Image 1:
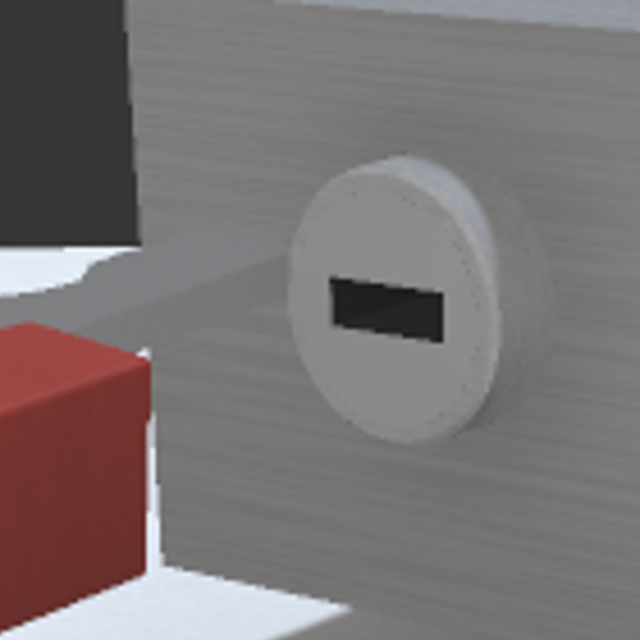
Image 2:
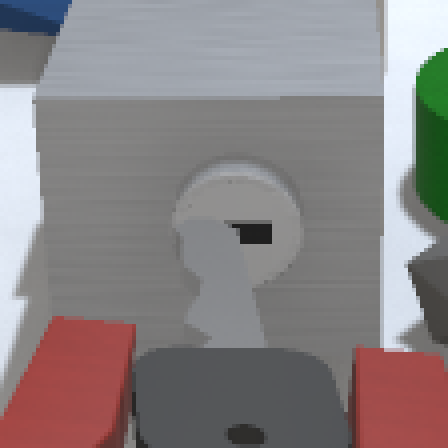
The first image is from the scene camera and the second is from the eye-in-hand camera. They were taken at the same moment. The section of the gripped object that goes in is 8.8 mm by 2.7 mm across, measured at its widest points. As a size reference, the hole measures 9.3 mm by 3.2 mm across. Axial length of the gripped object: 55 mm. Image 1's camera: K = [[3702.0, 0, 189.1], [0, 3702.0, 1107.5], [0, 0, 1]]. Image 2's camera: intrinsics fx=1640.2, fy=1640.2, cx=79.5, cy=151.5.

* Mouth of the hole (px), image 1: [386, 309]
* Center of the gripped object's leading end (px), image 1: [255, 251]
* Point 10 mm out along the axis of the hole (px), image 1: [279, 343]
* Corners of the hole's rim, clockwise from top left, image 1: [329, 276], [443, 292], [444, 343], [332, 326]
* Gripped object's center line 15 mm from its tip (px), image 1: [114, 301]
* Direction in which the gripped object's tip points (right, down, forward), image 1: [0.56, -0.37, 0.74]
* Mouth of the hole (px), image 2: [236, 232]
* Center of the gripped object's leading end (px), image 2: [199, 227]
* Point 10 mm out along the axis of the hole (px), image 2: [232, 269]
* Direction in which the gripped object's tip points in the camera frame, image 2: [-0.02, -0.40, 0.91]
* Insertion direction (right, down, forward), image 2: [0.13, -0.43, 0.89]
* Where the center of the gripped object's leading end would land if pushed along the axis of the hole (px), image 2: [203, 201]
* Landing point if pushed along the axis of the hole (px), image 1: [332, 229]
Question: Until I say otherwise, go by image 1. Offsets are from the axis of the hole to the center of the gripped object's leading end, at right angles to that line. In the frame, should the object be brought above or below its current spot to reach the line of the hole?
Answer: Below
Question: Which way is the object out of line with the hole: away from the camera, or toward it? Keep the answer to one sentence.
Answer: It is out of line away from the camera.
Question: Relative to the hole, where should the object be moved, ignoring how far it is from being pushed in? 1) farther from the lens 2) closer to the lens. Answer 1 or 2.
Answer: 2
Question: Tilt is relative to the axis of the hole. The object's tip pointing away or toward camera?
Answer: away
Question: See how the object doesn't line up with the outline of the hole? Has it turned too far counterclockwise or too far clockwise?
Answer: clockwise
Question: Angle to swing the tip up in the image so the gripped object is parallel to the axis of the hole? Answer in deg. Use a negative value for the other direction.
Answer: -1.9
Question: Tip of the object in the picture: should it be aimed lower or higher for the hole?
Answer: lower
